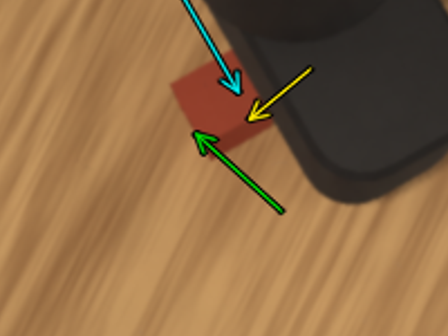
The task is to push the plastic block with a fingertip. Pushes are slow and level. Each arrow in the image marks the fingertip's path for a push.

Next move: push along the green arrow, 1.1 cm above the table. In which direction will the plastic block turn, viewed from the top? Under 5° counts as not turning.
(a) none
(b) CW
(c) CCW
b
